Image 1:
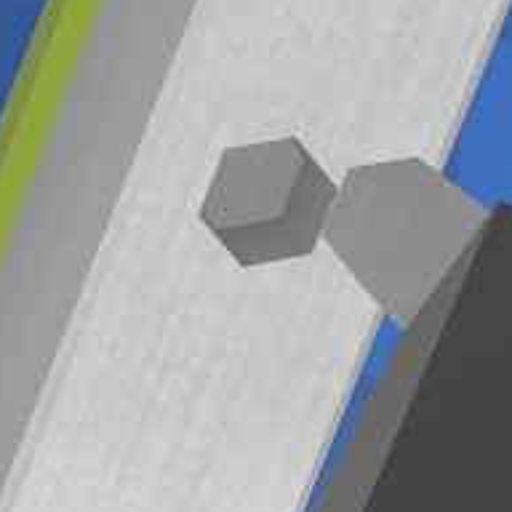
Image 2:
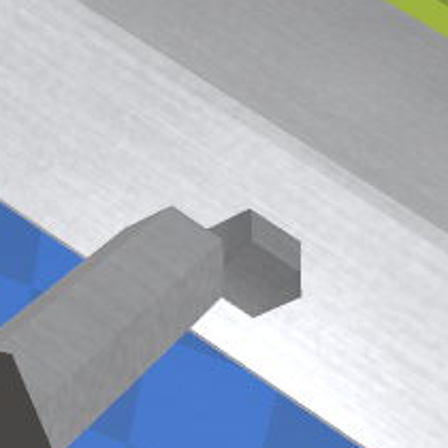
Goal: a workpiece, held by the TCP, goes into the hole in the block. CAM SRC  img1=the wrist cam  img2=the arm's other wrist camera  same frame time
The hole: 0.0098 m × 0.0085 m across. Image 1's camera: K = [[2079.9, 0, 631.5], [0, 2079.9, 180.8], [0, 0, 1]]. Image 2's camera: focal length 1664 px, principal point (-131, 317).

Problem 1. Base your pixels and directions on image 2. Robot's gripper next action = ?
Shift the workpiece 2 mm right and 5 mm down in the image. Then slide it straight in.
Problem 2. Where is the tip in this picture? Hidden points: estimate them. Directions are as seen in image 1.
(387, 219)
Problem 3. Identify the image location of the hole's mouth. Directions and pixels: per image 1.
(268, 202)
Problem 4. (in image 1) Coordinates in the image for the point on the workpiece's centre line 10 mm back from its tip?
(430, 259)
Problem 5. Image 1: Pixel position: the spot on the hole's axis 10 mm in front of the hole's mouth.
(299, 237)
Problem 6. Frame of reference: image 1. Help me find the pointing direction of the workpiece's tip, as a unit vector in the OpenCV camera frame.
[-0.36, -0.22, 0.91]
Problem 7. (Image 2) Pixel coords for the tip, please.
(176, 259)
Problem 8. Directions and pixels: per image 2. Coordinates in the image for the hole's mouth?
(251, 264)
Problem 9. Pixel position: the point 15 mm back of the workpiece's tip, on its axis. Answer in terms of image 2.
(89, 335)
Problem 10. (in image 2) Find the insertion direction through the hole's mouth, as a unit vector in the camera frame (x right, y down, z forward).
[0.54, -0.38, 0.75]
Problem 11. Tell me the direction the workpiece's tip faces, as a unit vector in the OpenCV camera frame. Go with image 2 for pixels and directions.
[0.54, -0.38, 0.75]
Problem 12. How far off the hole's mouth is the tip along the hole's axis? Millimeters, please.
13 mm
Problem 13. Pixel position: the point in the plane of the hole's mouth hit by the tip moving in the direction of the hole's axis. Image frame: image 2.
(239, 203)
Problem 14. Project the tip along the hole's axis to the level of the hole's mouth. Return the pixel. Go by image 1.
(341, 176)
